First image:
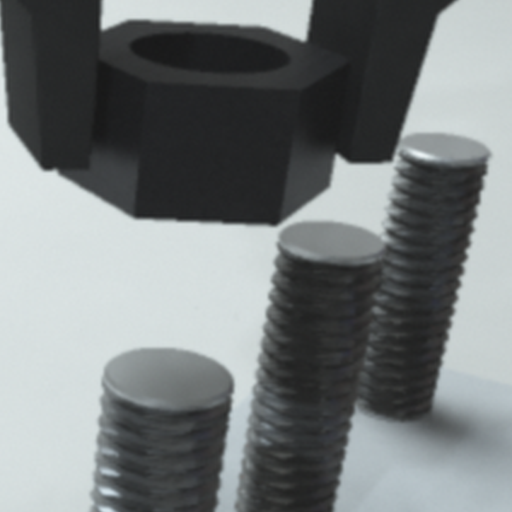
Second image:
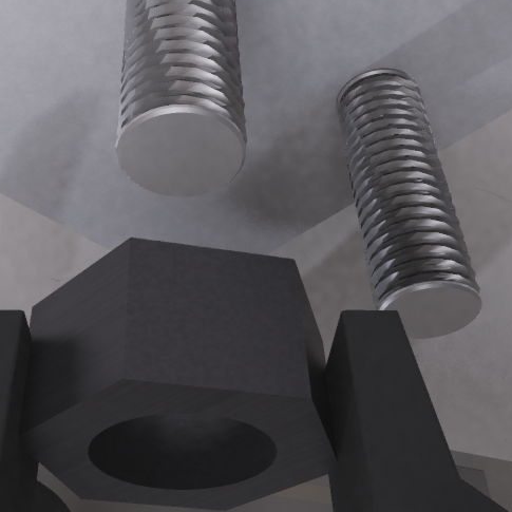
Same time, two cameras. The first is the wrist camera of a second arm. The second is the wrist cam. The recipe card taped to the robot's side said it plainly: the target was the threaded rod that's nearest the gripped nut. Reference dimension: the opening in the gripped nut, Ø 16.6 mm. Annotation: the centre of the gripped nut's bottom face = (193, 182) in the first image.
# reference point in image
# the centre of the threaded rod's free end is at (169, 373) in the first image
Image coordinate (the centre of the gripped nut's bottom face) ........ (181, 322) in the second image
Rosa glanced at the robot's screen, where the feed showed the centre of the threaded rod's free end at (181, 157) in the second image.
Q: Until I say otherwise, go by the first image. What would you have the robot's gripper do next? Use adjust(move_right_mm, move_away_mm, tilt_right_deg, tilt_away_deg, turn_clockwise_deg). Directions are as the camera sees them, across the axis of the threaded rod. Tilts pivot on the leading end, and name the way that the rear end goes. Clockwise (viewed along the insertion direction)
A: adjust(0.0, 0.1, 0, 0, 0)
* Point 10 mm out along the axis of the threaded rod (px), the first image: (179, 292)
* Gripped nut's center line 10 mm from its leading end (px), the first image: (205, 87)
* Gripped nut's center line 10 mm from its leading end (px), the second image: (182, 416)
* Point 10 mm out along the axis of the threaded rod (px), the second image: (181, 223)
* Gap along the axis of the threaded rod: 23 mm
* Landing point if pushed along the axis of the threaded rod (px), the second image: (181, 157)
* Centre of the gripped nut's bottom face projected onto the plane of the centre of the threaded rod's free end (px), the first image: (169, 373)
